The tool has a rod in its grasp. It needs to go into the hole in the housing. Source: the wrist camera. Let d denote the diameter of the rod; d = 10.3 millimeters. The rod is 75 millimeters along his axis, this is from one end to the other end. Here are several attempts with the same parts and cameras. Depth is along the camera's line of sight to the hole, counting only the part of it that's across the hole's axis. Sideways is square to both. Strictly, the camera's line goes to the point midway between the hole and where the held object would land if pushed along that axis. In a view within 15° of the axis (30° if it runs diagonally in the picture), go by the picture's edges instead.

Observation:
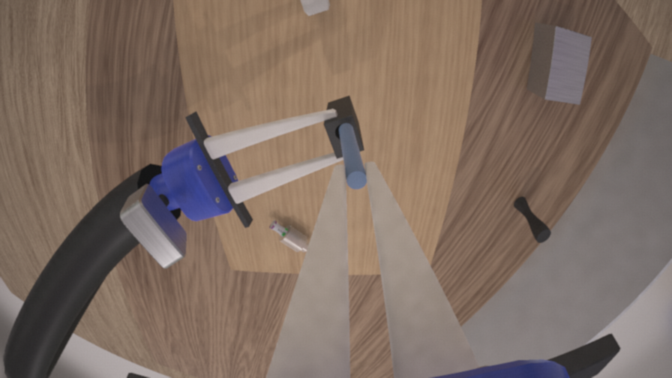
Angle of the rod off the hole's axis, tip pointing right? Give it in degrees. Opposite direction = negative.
-3
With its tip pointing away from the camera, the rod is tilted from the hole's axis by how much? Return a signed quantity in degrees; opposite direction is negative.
-2
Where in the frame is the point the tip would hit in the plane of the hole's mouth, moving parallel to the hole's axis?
[345, 126]
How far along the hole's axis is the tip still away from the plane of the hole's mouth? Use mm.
7 mm

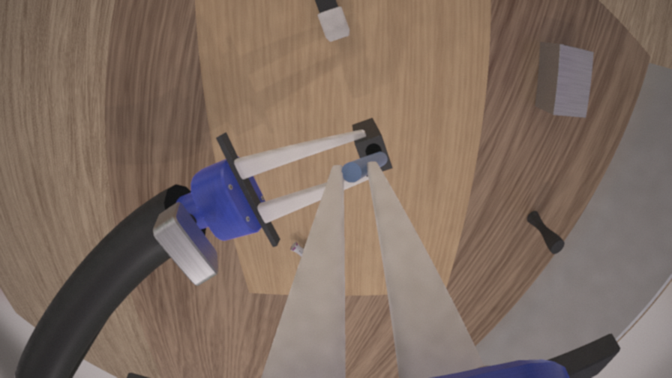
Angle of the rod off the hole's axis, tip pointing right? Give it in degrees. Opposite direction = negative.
12
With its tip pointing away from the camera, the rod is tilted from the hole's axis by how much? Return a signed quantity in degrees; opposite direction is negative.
18
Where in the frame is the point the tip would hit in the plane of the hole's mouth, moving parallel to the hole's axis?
[377, 151]
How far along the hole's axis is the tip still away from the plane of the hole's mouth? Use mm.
Can't tell exactly from this far: about 0 to 22 mm. A closer look would settle it.

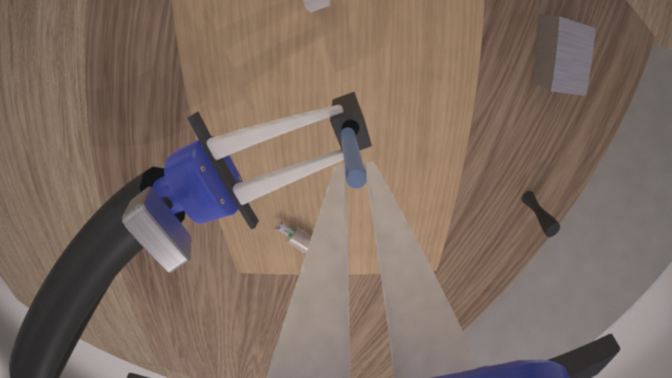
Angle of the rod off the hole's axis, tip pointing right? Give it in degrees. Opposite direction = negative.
-2
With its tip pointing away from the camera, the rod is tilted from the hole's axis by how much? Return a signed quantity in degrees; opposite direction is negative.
1
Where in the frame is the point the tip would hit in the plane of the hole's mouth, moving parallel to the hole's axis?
[347, 133]
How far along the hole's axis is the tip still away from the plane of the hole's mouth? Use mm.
3 mm

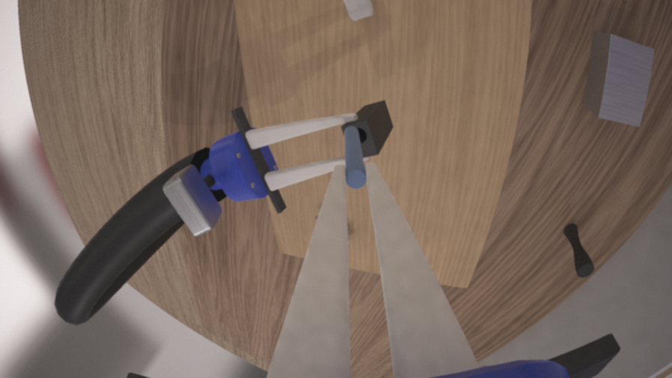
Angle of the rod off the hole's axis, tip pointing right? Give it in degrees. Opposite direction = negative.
-18
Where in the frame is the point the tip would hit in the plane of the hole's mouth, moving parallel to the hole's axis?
[358, 125]
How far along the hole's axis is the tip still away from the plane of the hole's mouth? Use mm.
18 mm

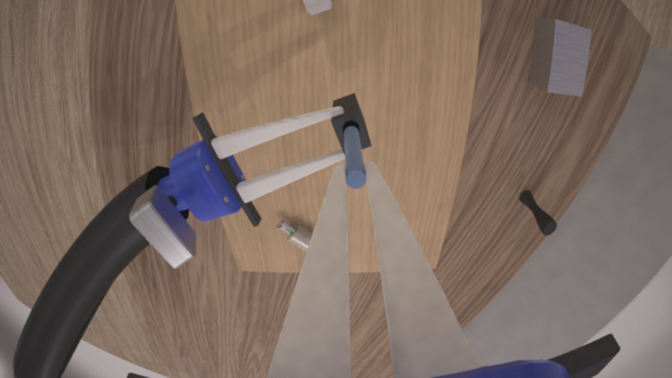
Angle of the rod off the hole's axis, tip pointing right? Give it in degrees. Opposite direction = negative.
0
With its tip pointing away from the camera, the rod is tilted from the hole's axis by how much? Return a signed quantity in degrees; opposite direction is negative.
0
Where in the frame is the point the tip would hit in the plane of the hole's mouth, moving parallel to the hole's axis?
[350, 128]
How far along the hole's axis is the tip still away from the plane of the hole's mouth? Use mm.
Can't tell exactly from this far: about 0 to 13 mm. A closer look would settle it.

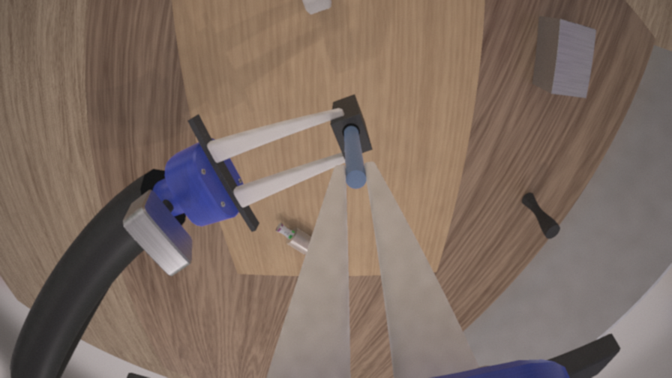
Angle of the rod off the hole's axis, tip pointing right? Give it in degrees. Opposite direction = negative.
0
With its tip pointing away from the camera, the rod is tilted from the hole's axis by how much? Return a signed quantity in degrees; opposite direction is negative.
0
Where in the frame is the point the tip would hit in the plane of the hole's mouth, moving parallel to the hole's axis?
[351, 132]
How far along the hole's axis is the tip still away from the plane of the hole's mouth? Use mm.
2 mm

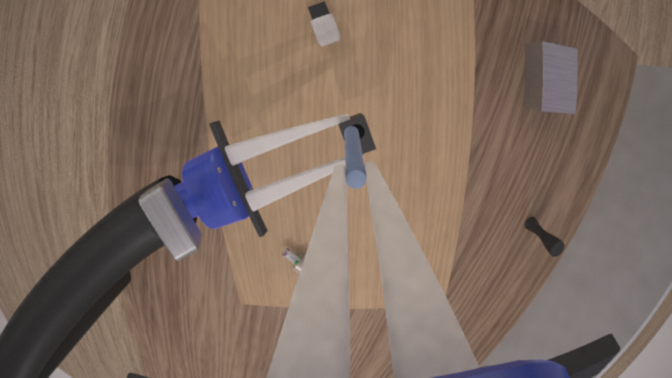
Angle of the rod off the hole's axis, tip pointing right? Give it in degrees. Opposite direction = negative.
-1
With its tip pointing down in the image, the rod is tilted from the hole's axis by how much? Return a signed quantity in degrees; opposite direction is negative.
-12
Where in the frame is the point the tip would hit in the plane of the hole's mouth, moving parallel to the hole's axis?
[351, 129]
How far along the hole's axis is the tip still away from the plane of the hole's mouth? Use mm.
Can't tell exactly when looking along the axis: about 5 to 31 mm. A look from the side would help.

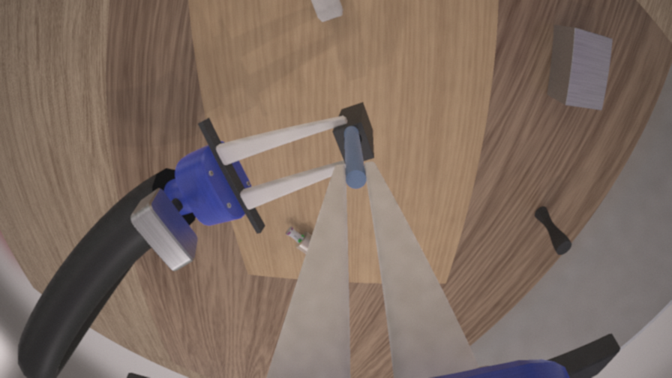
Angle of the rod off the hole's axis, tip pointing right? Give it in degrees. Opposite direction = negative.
-5
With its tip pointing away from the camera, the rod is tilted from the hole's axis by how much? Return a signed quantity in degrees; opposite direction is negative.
0
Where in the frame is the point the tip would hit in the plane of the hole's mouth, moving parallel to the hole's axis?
[351, 132]
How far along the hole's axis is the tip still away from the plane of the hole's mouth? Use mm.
2 mm
